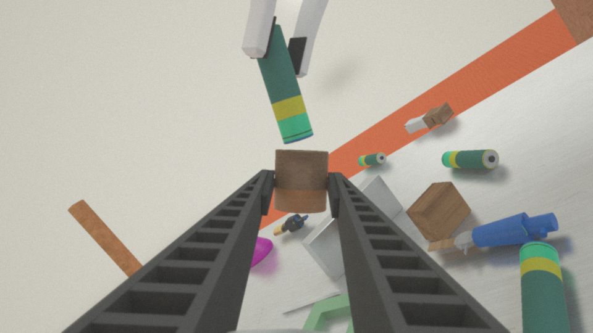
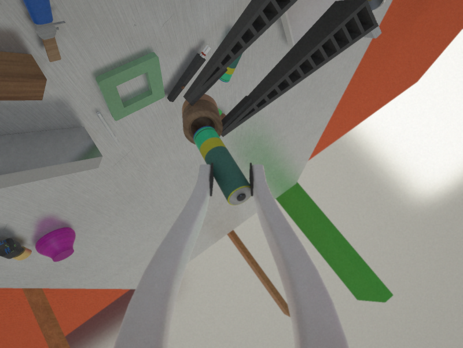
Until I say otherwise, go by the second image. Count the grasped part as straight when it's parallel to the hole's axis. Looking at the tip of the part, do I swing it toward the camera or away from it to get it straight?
Away
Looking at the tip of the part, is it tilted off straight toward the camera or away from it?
Toward
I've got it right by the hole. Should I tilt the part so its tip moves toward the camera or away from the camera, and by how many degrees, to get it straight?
Tip away from the camera, 13.7°
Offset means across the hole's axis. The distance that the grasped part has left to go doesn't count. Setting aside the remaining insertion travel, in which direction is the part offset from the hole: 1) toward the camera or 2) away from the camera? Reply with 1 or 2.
2
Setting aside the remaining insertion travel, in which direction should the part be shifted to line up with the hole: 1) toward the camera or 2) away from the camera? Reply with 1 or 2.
1
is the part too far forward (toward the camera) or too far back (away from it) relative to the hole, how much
too far back, 1.9 mm
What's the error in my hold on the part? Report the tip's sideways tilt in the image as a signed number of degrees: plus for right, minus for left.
-15.0°
